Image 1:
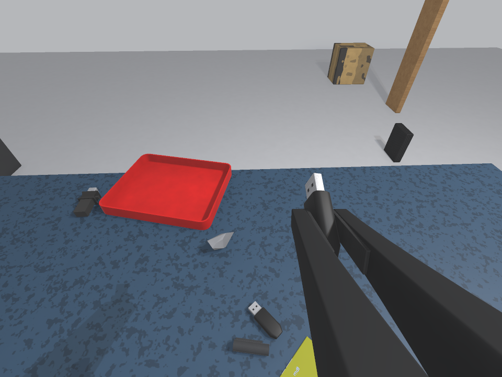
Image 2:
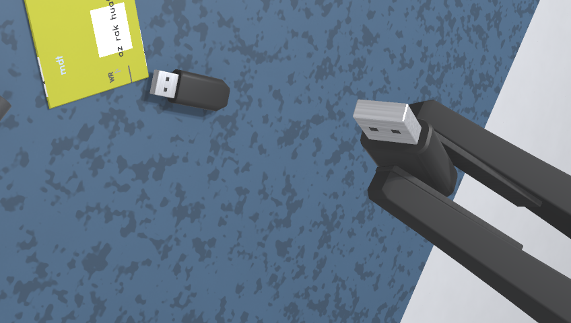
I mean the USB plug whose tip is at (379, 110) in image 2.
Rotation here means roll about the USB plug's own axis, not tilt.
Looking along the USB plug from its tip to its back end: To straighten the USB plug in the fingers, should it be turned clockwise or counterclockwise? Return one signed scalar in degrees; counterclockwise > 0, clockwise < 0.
-11

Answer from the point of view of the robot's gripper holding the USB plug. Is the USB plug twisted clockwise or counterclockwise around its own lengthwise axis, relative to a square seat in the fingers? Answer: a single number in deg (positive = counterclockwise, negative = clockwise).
-11
